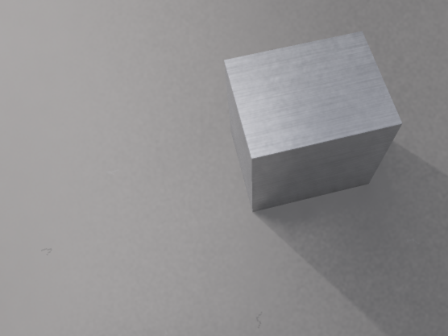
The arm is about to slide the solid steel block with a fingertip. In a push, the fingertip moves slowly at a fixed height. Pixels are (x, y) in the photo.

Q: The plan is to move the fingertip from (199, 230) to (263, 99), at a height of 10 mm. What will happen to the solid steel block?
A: It slides, and turns clockwise by about 40° (seen from above).
